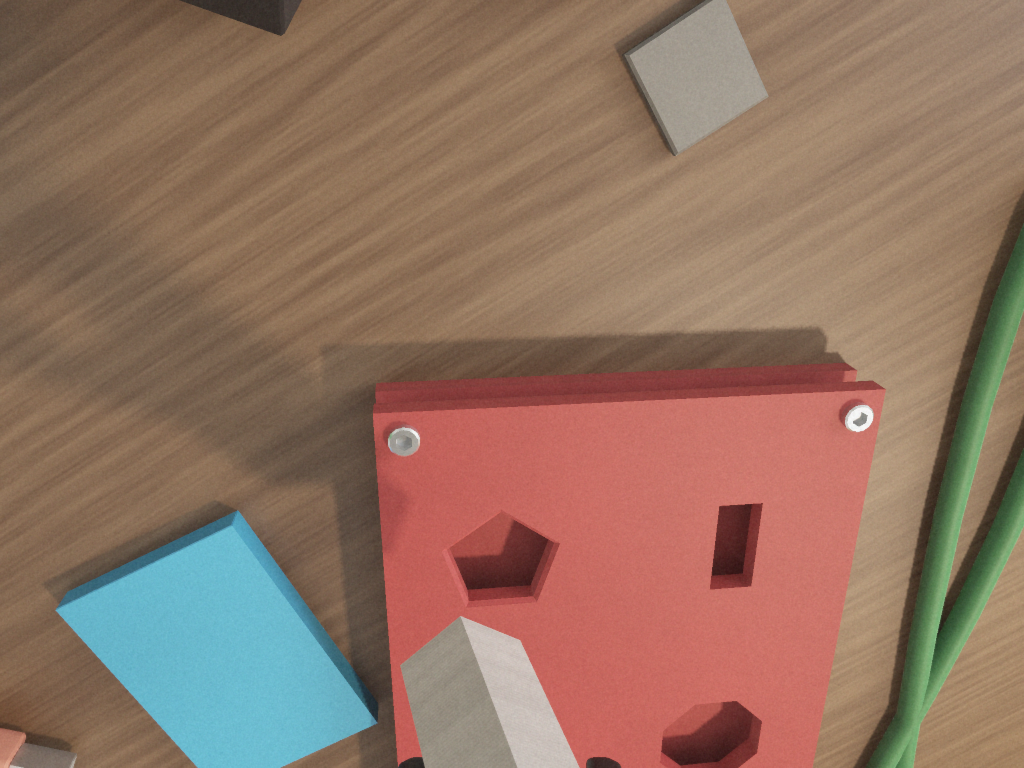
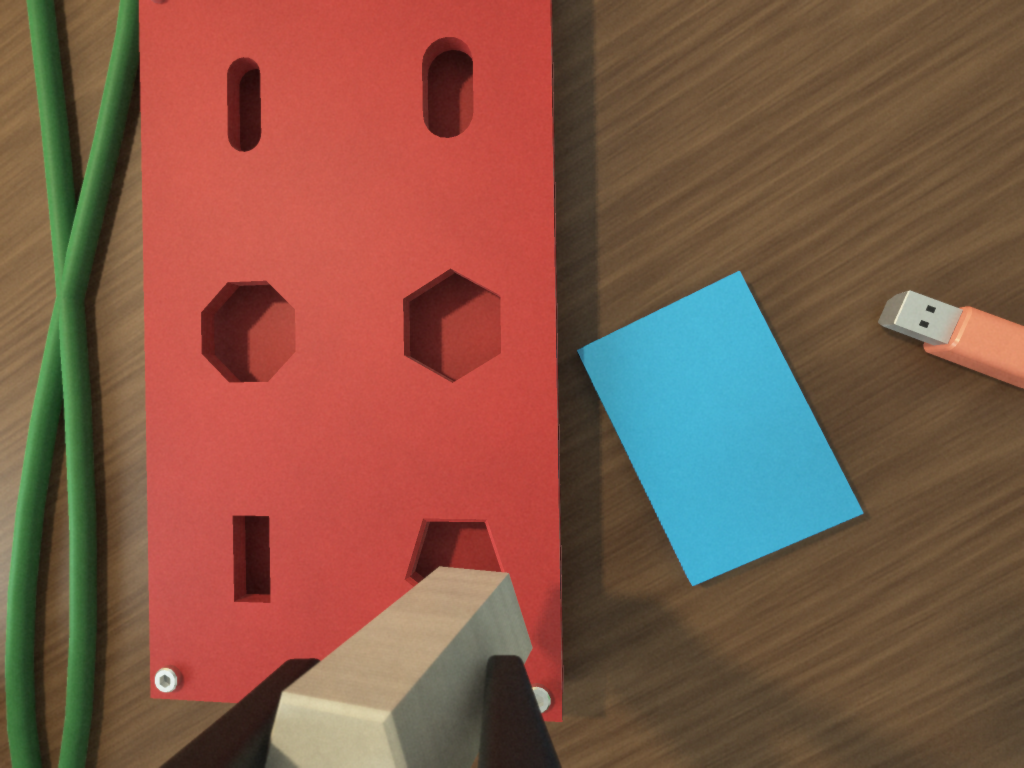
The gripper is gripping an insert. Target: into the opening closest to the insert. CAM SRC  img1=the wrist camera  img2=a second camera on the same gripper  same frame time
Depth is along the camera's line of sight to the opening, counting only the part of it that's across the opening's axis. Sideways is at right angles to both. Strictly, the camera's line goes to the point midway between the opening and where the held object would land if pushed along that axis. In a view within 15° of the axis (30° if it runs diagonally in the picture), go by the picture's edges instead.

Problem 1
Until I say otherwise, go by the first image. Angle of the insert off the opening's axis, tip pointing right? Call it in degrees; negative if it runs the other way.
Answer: -10

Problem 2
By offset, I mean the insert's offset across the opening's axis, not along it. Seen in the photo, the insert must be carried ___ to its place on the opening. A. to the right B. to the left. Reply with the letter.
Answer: A
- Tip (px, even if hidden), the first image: (460, 665)
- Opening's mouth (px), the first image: (501, 563)
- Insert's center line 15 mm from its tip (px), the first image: (483, 732)
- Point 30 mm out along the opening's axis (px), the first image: (520, 666)
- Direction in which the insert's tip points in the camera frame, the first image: [-0.29, -0.35, 0.89]
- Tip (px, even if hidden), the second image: (475, 618)
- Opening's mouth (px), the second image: (455, 563)
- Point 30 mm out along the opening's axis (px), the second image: (416, 623)
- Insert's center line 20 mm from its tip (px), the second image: (424, 681)
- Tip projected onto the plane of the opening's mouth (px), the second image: (498, 563)
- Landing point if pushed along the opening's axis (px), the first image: (452, 568)
